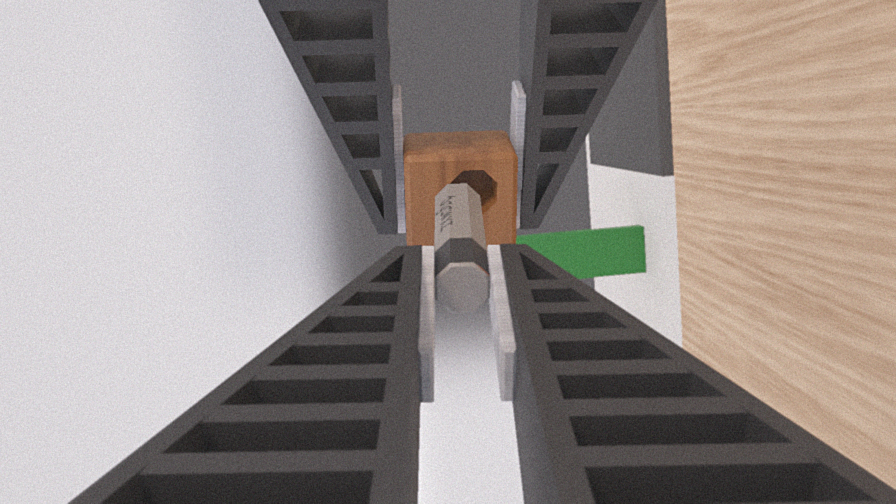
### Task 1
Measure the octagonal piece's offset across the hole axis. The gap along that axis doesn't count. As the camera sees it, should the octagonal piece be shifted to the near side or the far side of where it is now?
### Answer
the far side
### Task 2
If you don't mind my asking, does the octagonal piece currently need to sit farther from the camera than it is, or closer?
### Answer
farther
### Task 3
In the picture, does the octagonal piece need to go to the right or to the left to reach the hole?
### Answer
It needs to go to the right.
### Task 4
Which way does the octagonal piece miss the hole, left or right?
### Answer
left
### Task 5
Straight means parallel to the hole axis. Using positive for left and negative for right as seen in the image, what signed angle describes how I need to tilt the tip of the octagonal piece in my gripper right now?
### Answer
3°
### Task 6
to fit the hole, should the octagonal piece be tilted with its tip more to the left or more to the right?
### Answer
left
